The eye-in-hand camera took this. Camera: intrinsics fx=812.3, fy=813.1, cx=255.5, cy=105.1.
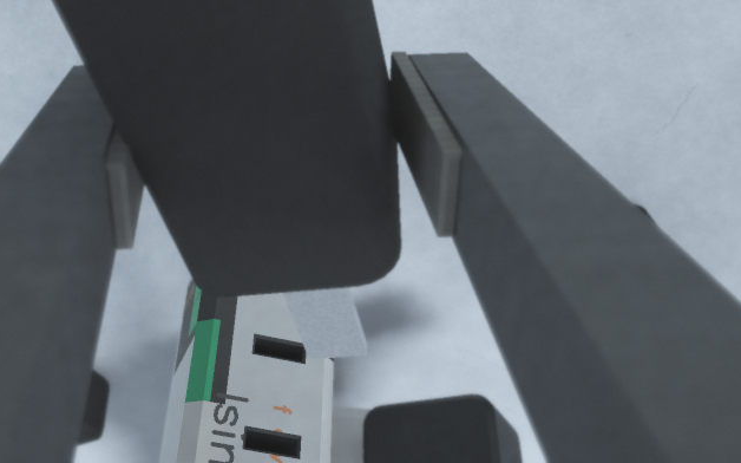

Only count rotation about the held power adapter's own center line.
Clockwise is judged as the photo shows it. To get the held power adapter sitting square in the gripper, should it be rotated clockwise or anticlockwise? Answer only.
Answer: anticlockwise

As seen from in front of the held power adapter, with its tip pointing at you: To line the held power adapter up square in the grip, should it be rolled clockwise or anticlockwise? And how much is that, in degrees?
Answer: clockwise, 8°

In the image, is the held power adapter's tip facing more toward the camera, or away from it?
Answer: away

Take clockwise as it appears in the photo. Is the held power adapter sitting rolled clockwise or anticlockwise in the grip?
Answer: clockwise
